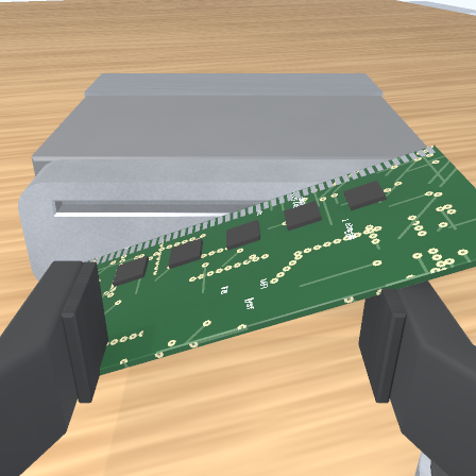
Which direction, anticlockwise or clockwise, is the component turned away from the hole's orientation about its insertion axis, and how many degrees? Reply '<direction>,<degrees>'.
anticlockwise,21

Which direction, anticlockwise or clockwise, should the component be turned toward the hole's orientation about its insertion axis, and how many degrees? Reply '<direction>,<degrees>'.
clockwise,21

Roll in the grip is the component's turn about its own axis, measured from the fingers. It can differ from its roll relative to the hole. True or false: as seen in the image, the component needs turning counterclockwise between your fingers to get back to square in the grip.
False

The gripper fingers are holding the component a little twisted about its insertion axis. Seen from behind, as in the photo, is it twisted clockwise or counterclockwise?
Counterclockwise

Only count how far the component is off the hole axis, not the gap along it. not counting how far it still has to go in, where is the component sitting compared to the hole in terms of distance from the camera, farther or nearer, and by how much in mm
nearer, 4.2 mm

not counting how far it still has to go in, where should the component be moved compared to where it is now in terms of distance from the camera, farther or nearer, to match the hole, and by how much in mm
farther, 4.2 mm
